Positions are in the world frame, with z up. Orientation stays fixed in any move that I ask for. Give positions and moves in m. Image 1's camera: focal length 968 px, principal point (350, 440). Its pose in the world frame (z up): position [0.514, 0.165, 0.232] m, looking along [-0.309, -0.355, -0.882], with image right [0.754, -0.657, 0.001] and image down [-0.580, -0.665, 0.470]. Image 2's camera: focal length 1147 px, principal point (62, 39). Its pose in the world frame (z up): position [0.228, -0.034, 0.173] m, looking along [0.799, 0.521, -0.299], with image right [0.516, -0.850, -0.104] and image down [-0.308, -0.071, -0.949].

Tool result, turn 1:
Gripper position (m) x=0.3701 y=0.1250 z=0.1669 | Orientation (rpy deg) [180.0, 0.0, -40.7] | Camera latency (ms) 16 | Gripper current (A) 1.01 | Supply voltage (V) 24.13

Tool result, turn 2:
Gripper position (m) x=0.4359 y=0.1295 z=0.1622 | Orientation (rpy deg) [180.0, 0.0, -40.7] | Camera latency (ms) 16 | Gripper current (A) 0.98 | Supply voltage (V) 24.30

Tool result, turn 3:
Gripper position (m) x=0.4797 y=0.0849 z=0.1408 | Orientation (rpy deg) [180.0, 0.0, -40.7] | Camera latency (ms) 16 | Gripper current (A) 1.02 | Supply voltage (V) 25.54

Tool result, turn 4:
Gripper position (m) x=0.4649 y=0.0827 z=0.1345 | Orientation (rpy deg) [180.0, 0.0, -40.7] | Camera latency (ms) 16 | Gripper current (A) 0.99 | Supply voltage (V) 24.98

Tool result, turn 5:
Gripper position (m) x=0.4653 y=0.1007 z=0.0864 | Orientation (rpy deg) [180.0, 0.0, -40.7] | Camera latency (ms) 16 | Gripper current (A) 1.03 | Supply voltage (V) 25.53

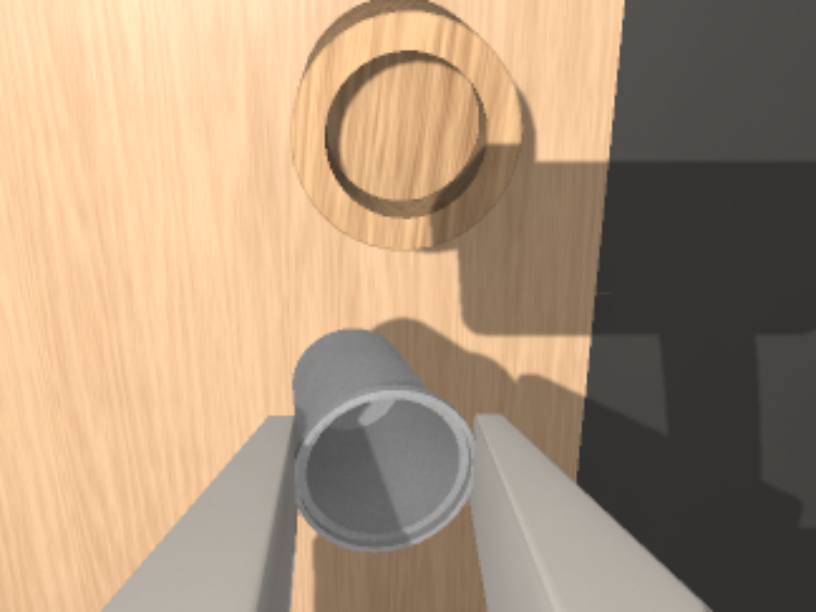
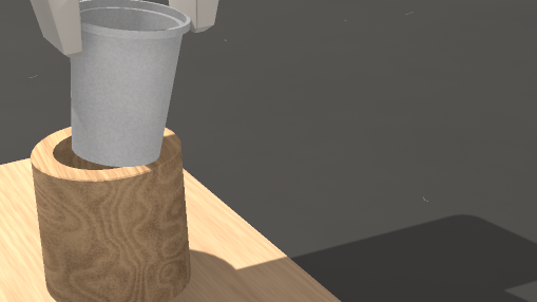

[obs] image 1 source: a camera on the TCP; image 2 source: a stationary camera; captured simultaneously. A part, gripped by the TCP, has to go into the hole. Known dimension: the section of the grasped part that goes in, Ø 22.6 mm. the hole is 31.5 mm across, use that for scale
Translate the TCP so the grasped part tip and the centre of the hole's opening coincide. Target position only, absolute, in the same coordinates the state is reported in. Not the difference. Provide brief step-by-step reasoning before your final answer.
Now at x=0.4653 y=0.1007 z=0.0864
Move by x=0.0368 y=0.0255 z=-0.0180
x: 0.4653 + 0.0368 = 0.5021
y: 0.1007 + 0.0255 = 0.1262
z: 0.0864 - 0.0180 = 0.0684
Final answer: x=0.5021 y=0.1262 z=0.0684
